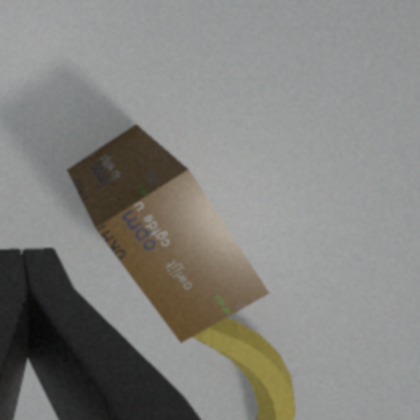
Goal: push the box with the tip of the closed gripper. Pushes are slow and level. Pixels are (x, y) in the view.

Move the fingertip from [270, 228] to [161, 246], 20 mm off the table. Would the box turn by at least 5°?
Yes
